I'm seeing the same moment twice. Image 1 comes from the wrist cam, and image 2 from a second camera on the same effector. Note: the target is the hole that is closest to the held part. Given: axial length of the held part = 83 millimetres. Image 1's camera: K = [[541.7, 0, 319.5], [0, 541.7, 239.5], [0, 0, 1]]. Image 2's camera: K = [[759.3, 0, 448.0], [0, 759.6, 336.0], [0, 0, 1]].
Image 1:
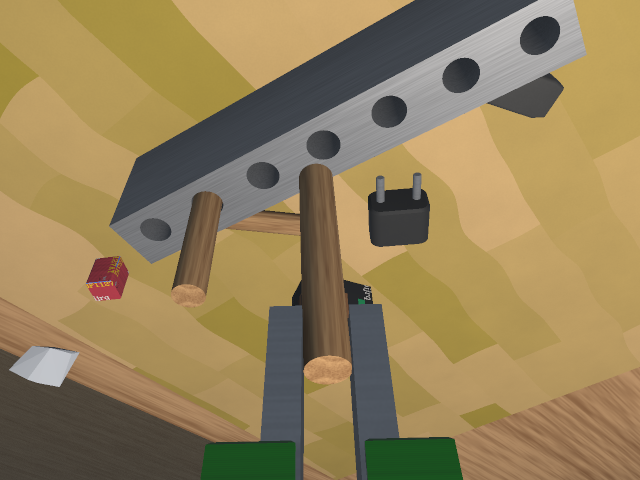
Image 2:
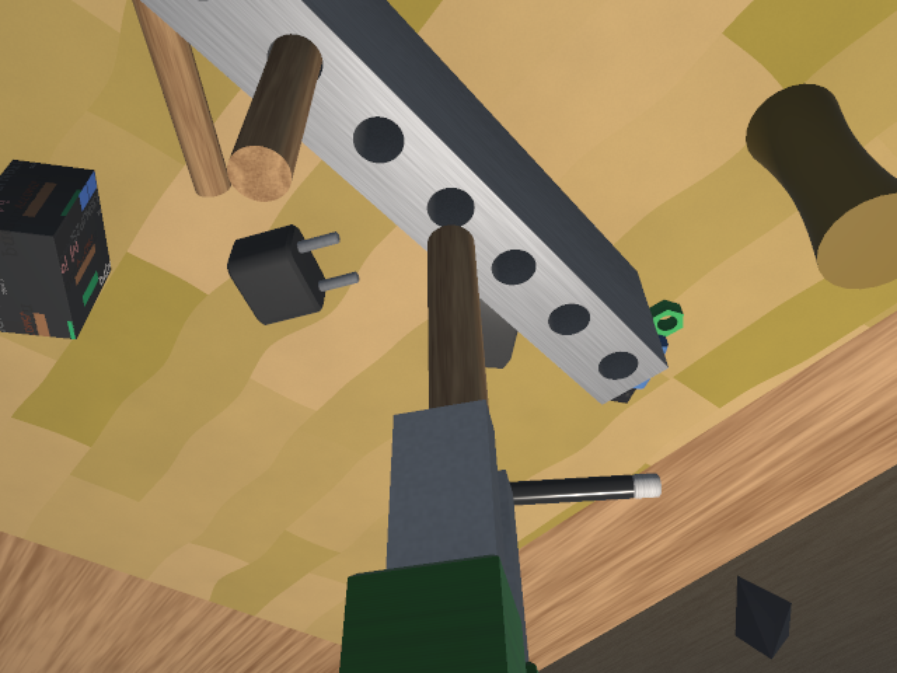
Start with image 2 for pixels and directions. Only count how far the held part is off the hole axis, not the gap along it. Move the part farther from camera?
Yes
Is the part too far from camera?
No
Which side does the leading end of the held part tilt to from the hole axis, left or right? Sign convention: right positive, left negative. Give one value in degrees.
0
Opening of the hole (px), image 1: (323, 145)
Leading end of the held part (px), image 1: (315, 177)
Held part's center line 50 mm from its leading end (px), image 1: (322, 276)
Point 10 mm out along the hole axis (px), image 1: (324, 159)
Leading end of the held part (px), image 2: (450, 244)
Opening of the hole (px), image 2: (450, 208)
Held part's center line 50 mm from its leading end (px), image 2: (457, 387)
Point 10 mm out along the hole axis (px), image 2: (451, 228)
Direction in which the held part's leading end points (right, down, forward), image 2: [-0.03, -0.69, 0.72]
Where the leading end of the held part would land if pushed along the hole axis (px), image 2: (449, 198)
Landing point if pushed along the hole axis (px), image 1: (314, 144)
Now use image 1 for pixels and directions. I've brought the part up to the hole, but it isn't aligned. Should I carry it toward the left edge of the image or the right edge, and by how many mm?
The right edge, 3.4 mm
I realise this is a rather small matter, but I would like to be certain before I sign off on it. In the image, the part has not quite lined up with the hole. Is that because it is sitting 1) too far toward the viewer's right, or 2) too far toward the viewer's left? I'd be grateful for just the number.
2
